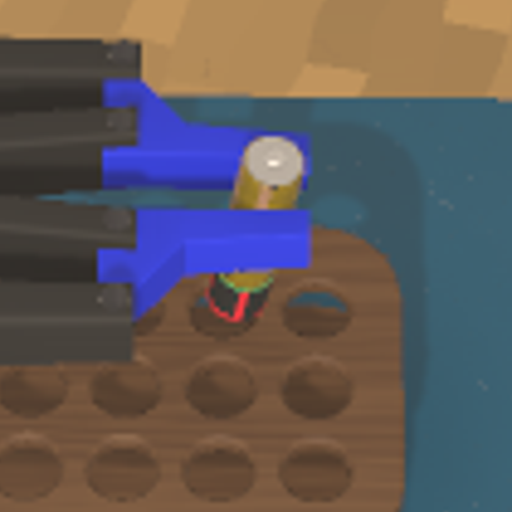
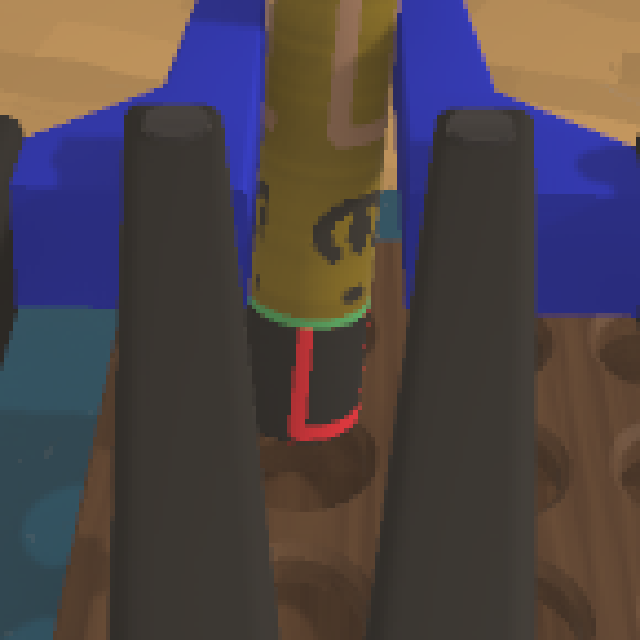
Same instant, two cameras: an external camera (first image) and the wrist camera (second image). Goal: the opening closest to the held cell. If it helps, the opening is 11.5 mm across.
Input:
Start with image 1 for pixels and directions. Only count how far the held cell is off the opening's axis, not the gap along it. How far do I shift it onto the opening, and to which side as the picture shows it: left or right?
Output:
2.4 mm to the left

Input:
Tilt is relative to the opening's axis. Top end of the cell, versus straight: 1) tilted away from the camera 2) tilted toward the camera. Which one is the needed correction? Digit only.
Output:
1

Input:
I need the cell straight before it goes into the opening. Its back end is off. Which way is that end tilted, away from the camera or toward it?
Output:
Toward the camera.

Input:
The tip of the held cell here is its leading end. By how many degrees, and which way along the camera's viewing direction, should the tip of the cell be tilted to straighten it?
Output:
3° toward the camera

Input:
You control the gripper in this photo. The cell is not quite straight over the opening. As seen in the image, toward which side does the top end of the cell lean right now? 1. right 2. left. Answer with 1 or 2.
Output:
1

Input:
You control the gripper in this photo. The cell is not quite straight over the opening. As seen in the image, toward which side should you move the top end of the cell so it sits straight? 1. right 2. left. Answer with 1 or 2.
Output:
2
